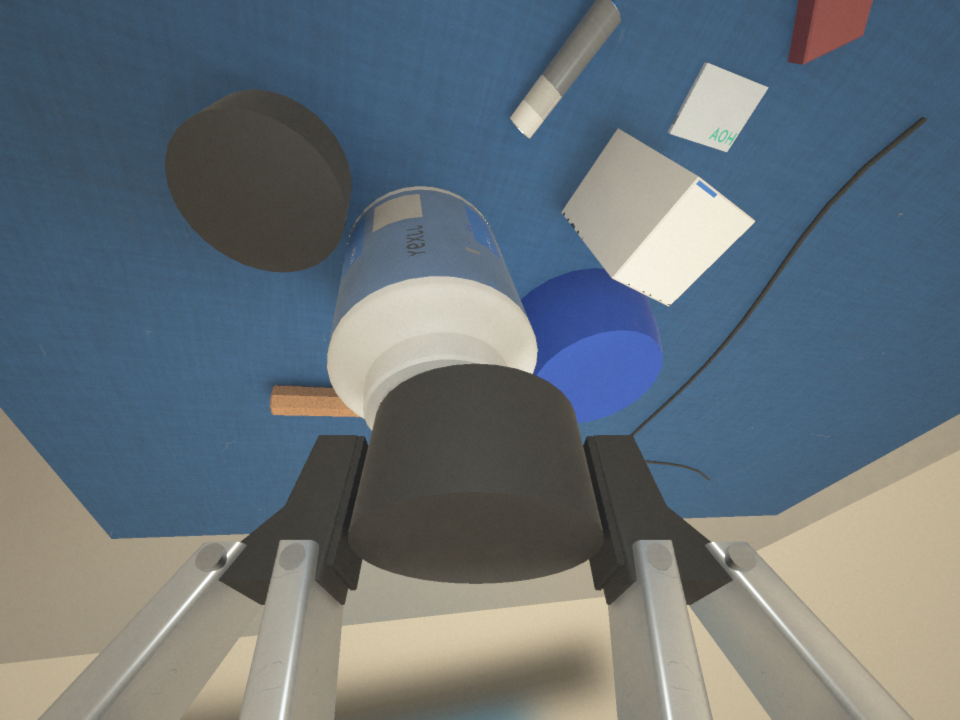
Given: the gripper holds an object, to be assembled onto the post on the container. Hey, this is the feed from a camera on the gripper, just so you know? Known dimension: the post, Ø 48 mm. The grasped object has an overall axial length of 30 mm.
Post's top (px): [441, 412]
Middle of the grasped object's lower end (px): [475, 432]
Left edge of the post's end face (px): [368, 423]
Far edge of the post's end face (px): [449, 450]
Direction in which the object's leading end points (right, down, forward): [0.00, -0.71, 0.70]
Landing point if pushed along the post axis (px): [467, 387]

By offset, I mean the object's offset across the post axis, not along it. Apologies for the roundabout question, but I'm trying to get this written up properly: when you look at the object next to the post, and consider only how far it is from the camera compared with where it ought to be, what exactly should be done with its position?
Move it farther from the camera

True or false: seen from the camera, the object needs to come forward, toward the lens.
False

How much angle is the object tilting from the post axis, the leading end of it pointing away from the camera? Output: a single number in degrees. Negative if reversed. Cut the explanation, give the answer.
0

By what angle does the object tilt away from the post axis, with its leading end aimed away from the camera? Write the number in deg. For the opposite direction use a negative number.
0
